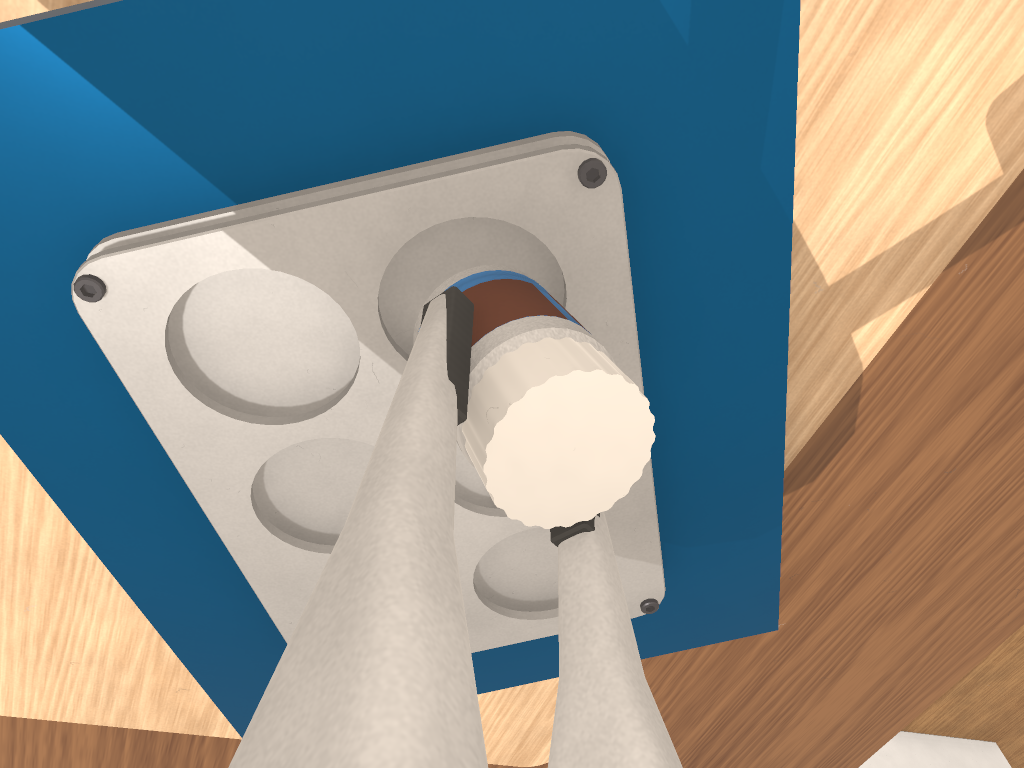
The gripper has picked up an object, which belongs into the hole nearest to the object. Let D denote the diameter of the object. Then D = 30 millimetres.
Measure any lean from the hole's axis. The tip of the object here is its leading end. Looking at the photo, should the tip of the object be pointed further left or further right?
It should be pointed further right.

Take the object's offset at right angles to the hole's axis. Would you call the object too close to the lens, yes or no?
No

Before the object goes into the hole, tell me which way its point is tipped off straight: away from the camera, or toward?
Away

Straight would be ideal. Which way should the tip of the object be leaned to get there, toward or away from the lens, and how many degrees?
Toward the lens, 7°

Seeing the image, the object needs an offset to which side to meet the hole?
The left

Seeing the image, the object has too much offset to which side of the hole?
The right

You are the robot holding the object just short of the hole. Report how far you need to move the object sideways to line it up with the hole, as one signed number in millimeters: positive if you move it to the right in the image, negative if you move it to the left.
-1 mm
